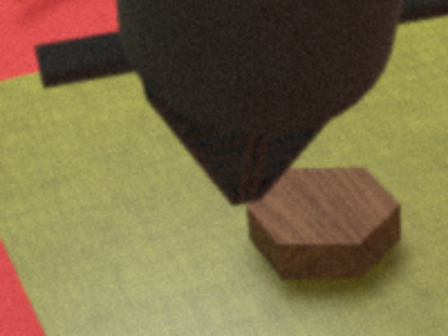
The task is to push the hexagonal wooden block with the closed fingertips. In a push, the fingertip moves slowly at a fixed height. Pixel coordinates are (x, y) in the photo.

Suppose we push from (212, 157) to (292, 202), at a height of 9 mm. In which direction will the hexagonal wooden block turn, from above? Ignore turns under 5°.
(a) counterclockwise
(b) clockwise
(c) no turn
c
